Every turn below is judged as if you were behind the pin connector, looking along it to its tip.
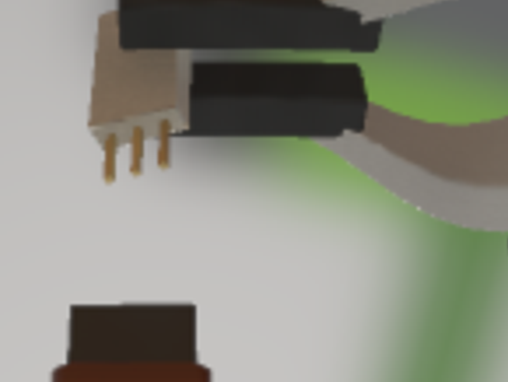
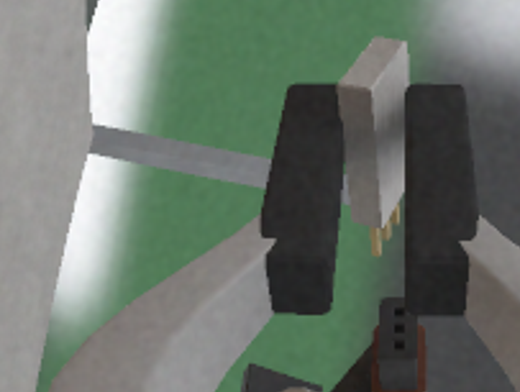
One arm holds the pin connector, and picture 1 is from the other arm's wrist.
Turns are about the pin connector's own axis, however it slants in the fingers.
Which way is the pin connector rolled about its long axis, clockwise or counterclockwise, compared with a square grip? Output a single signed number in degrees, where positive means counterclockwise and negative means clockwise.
-21
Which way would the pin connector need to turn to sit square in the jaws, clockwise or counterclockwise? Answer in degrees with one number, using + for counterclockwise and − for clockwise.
21
